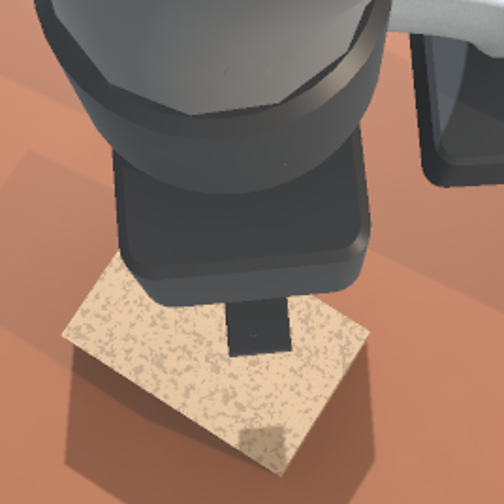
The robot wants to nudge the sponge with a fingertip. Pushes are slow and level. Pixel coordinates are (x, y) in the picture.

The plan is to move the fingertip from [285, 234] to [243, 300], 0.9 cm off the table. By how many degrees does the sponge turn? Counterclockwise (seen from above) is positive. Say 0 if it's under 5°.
0

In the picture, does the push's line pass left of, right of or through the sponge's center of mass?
Through it

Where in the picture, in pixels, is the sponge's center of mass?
[218, 338]

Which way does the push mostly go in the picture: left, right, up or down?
down
